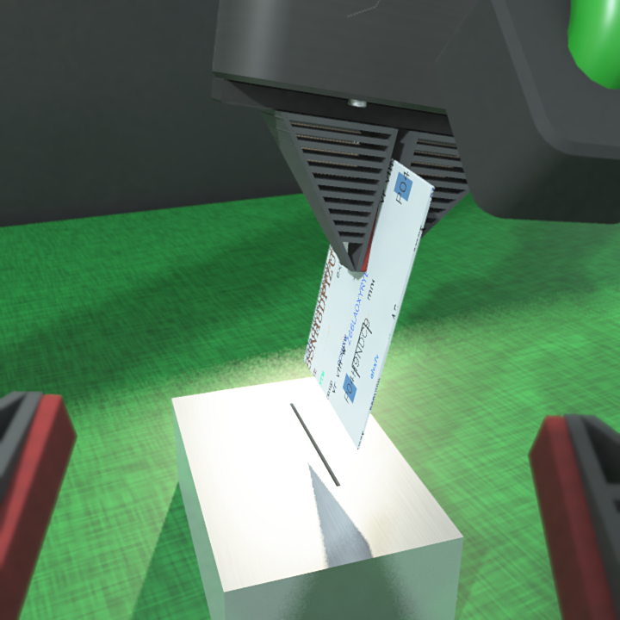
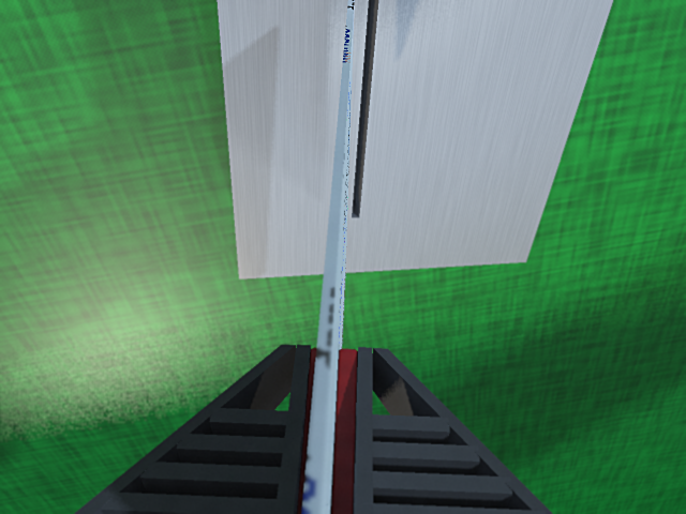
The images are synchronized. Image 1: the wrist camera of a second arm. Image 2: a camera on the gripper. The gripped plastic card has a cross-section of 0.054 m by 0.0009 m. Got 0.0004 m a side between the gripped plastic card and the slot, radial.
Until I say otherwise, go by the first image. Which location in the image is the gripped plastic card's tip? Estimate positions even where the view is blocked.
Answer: (329, 401)
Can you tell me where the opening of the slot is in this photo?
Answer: (312, 440)
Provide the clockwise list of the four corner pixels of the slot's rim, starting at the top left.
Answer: (289, 403), (293, 403), (341, 485), (335, 486)
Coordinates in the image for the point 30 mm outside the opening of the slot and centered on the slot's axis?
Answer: (313, 364)
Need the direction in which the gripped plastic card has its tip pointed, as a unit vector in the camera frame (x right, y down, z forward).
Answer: [-0.20, 0.89, 0.42]
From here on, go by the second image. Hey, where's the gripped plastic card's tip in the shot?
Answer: (346, 152)
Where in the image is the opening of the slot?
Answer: (364, 109)
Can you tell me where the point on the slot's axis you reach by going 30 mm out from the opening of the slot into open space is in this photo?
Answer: (393, 209)
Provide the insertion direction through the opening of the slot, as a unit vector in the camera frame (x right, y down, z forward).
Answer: [-0.13, -0.69, 0.71]
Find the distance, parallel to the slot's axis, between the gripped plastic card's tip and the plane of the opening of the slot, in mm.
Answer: 15 mm
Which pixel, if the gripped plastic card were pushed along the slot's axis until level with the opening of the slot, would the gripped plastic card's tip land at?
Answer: (335, 105)
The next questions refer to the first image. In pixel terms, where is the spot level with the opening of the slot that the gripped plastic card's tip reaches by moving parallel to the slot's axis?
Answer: (328, 439)
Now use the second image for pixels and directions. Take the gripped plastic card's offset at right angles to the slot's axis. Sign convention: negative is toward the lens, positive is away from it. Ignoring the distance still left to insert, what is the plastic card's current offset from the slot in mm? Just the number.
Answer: -2
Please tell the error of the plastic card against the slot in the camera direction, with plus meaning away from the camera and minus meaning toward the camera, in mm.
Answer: -2 mm
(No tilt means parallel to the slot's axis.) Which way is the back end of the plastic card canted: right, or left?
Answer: It's canted left.
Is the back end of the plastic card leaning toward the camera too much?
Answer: Yes
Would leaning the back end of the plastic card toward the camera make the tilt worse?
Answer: Yes
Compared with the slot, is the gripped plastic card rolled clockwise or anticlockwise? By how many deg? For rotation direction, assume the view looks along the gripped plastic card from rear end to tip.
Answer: 1° anticlockwise
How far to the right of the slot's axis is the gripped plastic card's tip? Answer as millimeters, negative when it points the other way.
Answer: -5
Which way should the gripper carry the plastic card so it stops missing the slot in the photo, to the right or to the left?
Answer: It should carry it to the right.
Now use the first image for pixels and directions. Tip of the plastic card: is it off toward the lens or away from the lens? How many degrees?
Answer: Away from the lens, 2°
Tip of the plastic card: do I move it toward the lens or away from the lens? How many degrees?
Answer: Toward the lens, 2°
